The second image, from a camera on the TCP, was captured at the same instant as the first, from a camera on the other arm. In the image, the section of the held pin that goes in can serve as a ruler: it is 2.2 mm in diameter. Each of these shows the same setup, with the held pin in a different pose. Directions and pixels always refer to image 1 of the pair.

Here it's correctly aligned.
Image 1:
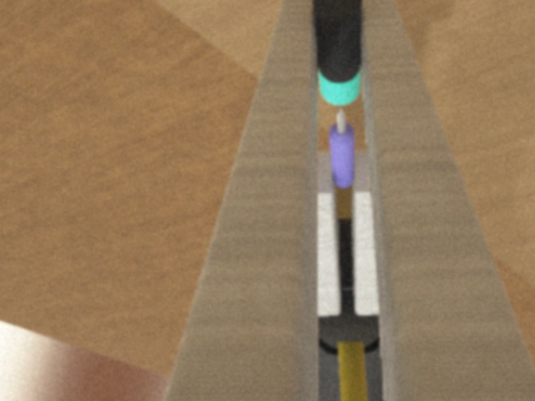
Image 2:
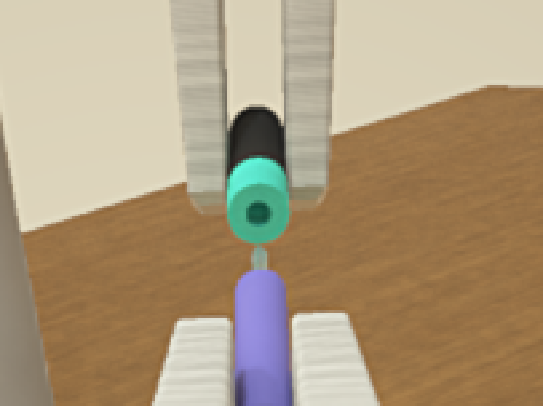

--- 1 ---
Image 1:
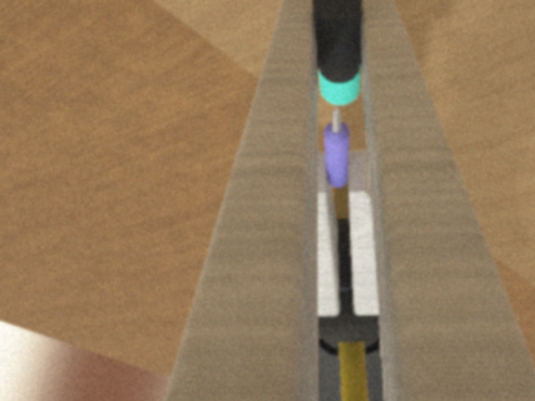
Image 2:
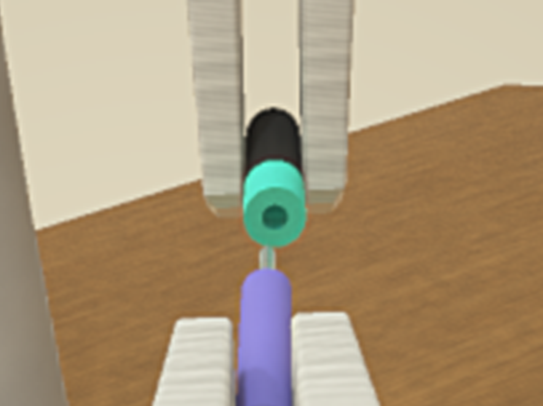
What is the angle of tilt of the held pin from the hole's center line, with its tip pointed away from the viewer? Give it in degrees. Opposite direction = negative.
-0.1

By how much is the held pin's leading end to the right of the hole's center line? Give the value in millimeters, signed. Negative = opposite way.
-1.1
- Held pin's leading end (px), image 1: [336, 107]
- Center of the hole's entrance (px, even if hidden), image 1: [340, 86]
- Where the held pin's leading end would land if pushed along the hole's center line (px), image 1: [335, 88]

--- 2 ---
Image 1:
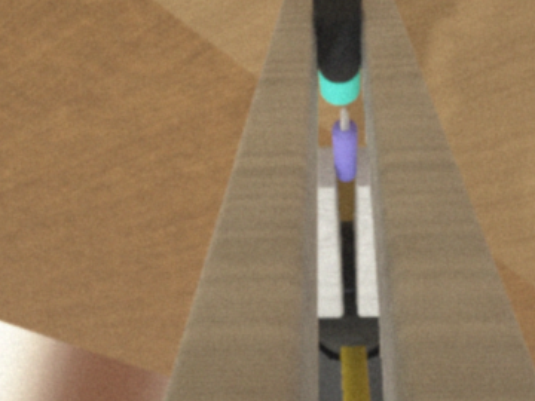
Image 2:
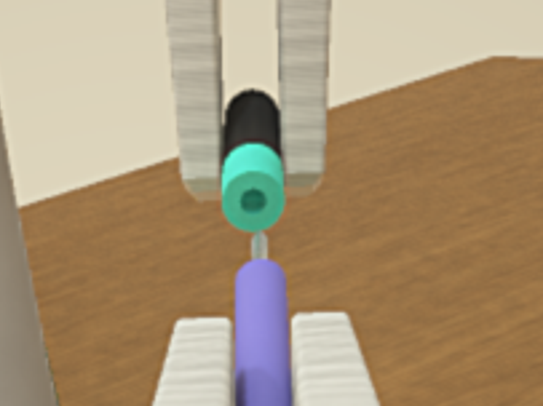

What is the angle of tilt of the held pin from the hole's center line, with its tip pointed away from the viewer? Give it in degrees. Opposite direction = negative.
-2.2

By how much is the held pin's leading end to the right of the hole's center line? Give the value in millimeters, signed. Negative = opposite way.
0.8
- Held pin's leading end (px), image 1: [344, 107]
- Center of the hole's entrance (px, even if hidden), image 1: [340, 86]
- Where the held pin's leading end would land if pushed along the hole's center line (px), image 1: [343, 87]

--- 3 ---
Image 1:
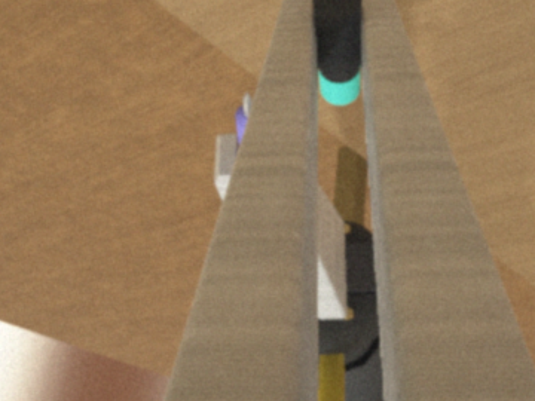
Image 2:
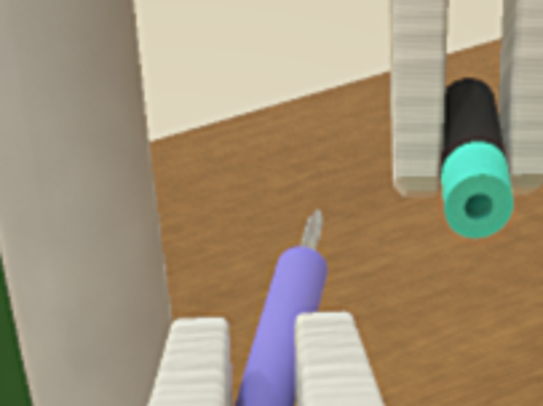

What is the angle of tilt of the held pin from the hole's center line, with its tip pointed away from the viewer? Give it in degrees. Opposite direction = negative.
-5.2

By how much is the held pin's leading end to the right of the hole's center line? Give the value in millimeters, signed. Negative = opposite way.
-21.8
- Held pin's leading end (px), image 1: [247, 93]
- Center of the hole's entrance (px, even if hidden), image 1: [340, 86]
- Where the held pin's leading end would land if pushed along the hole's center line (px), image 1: [246, 91]

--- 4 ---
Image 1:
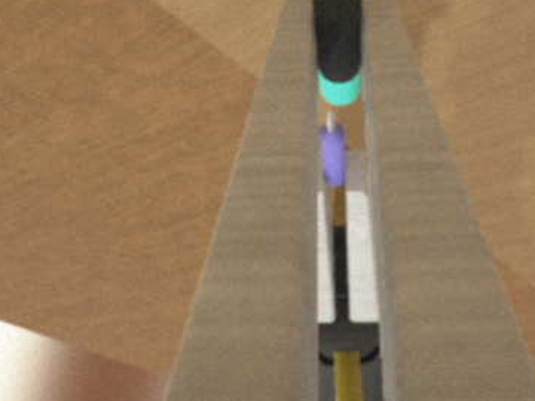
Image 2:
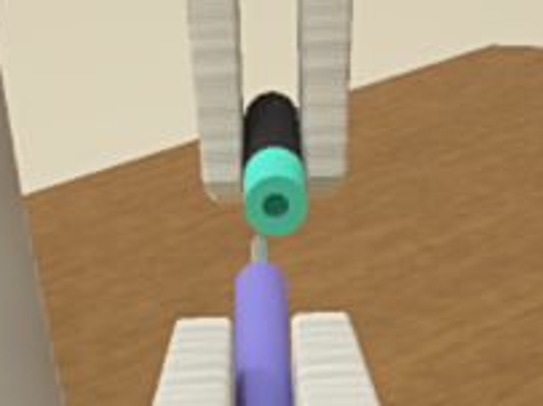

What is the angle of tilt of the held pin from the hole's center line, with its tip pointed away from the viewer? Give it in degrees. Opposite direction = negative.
-0.7

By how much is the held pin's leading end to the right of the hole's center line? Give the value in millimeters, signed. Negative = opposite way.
-2.7
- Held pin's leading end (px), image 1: [330, 109]
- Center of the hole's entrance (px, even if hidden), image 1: [340, 86]
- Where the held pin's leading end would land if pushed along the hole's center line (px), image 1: [328, 89]

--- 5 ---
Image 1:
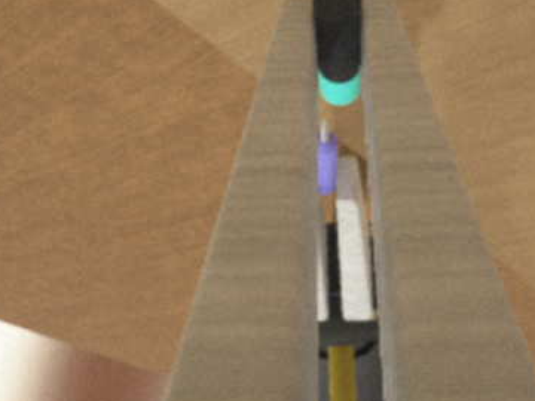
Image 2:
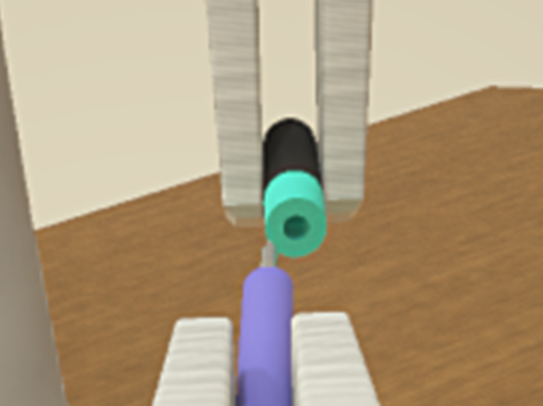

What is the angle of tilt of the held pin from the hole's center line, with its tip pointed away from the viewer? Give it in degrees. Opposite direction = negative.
-0.9

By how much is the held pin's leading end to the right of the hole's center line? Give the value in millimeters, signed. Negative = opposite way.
-4.1
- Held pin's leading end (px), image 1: [324, 119]
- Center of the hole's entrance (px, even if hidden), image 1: [340, 86]
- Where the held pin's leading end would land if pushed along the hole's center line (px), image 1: [323, 98]
